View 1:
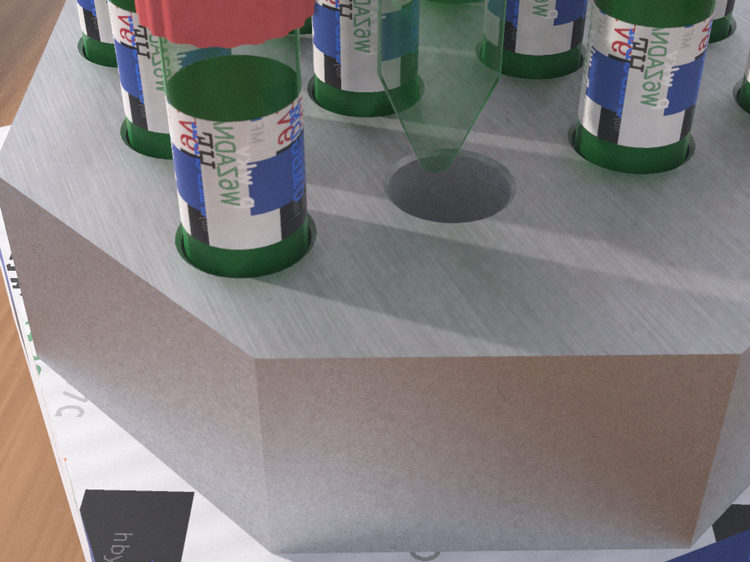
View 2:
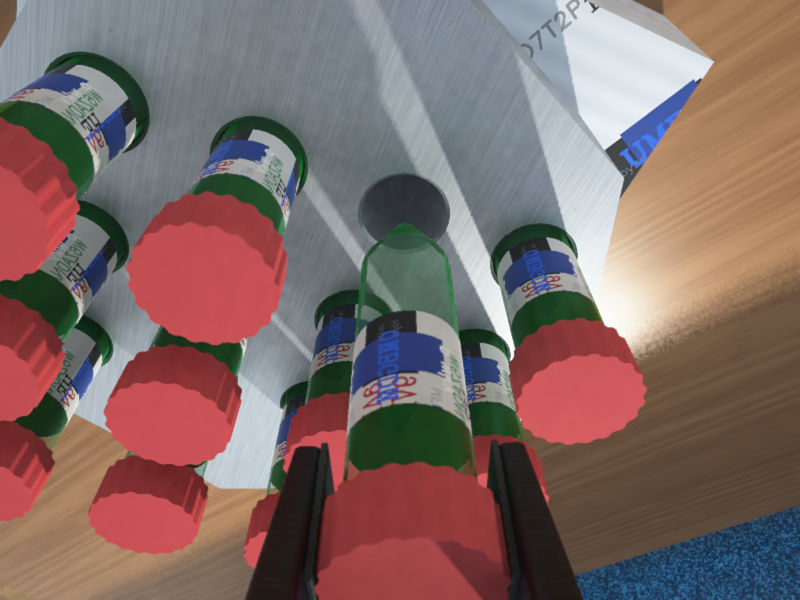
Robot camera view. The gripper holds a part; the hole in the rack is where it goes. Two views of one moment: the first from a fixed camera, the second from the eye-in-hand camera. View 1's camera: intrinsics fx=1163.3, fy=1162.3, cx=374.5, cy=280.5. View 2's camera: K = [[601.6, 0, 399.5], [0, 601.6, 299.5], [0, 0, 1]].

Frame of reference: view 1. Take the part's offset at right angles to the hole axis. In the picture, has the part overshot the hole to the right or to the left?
It has overshot to the left.

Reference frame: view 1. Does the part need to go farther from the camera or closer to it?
Closer to the camera, by 2.4 mm.

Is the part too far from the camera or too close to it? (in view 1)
Too far from the camera, by 2.4 mm.

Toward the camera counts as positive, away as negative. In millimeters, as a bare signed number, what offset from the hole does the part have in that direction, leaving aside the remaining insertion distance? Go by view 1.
-2.4
